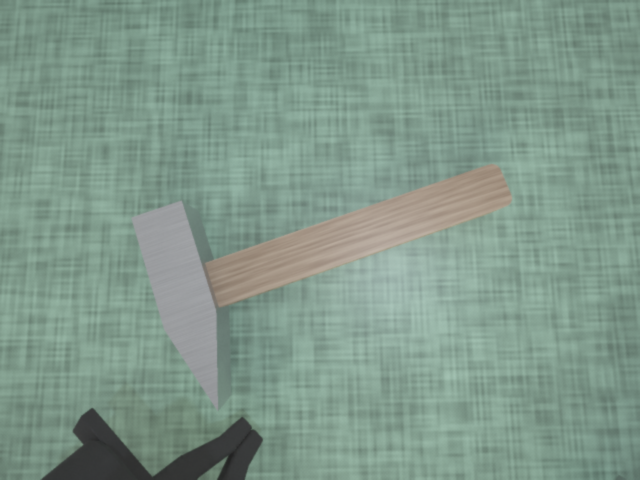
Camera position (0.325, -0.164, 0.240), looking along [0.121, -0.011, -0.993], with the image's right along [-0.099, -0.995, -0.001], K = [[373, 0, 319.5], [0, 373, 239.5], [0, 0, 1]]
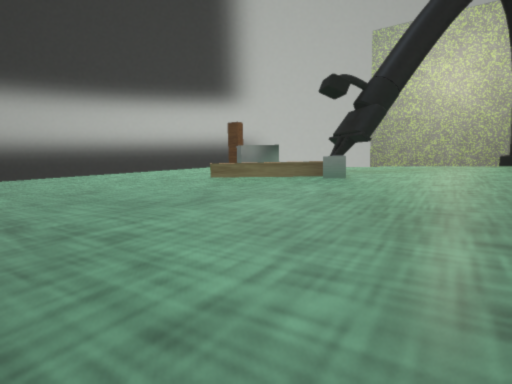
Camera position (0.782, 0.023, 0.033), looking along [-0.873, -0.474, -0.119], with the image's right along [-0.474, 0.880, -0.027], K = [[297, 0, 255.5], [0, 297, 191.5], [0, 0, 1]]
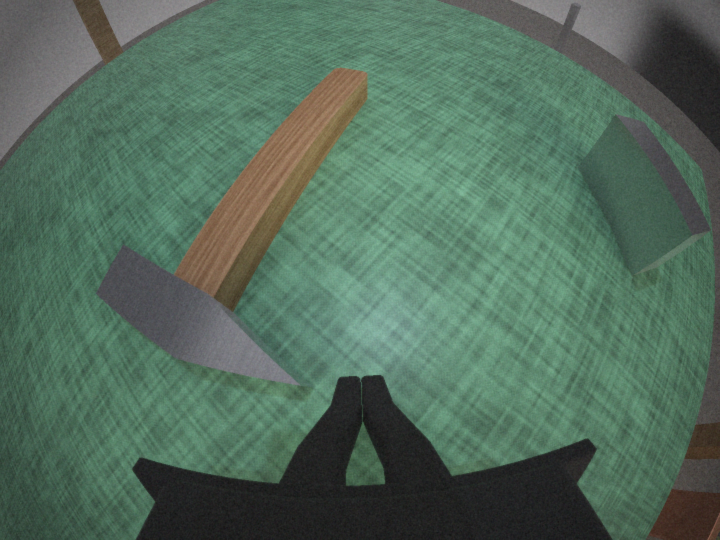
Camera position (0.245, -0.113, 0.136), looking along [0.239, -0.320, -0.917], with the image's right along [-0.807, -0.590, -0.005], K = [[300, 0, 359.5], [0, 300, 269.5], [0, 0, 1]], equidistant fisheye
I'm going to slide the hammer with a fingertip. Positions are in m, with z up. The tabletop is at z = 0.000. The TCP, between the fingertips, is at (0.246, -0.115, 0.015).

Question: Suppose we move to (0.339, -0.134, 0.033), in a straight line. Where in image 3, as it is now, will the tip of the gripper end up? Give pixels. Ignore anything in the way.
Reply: (219, 215)

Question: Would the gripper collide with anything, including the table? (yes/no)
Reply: yes
